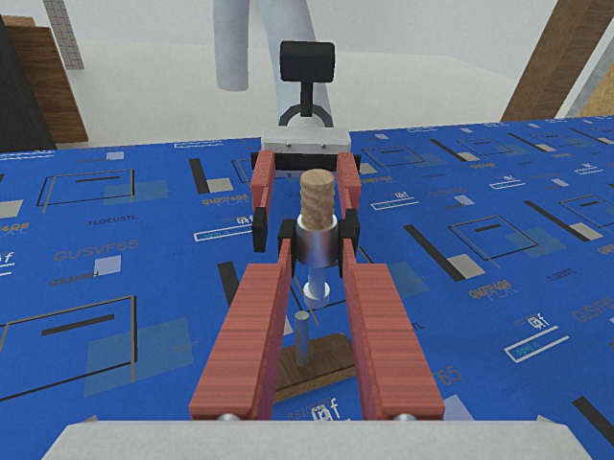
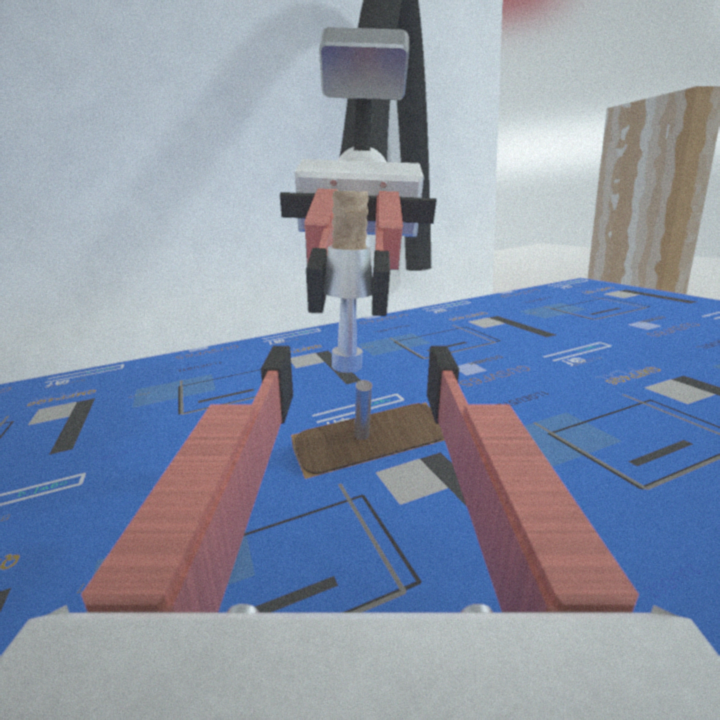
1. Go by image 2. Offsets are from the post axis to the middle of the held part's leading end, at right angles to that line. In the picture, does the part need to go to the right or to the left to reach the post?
It needs to go to the right.
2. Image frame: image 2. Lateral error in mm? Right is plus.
-9.5 mm
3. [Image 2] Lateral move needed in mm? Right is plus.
9.5 mm
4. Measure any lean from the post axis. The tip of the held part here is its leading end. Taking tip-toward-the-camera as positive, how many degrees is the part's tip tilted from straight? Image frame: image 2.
16 degrees
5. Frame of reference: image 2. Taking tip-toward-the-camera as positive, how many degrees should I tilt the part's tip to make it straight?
-16 degrees
